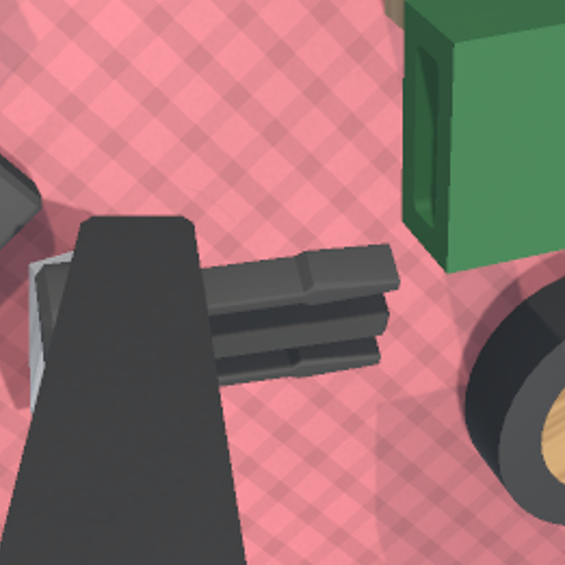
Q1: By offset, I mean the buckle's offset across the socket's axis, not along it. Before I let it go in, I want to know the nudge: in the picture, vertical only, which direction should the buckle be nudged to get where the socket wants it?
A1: Up

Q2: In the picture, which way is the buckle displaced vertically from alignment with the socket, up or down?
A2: Down

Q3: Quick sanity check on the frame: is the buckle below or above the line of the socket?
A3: Below

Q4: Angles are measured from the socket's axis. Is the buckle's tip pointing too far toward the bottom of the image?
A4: Yes

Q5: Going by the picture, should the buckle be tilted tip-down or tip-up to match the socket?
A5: tip-up

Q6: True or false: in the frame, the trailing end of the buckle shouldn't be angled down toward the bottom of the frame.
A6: False

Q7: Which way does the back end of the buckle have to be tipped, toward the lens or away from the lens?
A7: Toward the lens
